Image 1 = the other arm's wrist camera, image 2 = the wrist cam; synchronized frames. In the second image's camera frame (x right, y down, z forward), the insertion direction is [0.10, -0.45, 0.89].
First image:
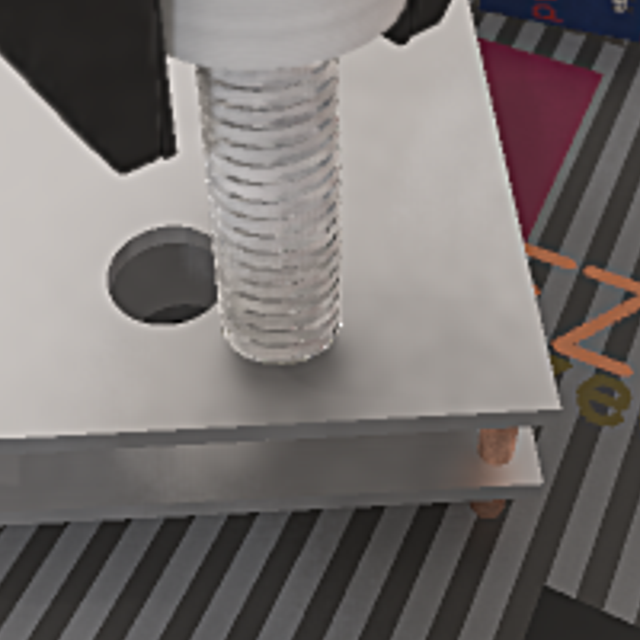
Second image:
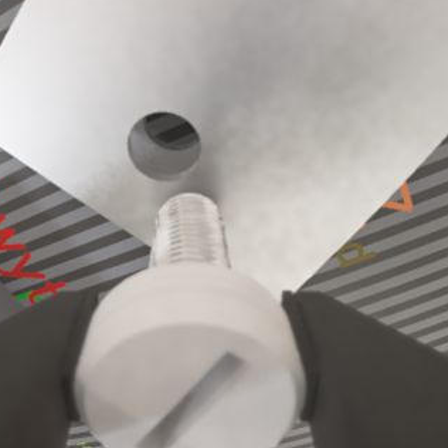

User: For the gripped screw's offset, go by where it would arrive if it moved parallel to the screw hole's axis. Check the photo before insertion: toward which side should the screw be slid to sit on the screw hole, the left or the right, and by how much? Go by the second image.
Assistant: The left, 10.4 mm
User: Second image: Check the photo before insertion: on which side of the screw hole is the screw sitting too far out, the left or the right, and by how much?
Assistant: The right, 10.4 mm
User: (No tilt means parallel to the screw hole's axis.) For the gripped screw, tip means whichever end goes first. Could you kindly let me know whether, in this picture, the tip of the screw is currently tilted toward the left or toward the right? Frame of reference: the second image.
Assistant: The tip is tilted toward the left.
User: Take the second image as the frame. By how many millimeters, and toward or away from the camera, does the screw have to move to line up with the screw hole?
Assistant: 15.5 mm toward the camera.
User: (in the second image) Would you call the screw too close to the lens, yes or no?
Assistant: No
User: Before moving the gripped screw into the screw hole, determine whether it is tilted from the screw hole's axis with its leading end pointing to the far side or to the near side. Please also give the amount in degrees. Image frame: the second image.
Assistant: Far side, 9 degrees
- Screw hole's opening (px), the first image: [168, 273]
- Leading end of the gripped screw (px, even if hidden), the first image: [281, 321]
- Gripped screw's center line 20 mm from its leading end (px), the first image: [274, 203]
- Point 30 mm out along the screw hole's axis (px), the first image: [142, 122]
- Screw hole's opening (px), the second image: [164, 147]
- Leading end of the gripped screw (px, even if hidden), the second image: [189, 223]
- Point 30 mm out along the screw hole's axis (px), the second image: [139, 211]
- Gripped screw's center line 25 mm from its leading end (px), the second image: [189, 274]
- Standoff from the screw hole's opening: 3.0 mm
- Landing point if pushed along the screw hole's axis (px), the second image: [191, 217]
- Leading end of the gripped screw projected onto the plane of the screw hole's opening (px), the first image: [282, 334]
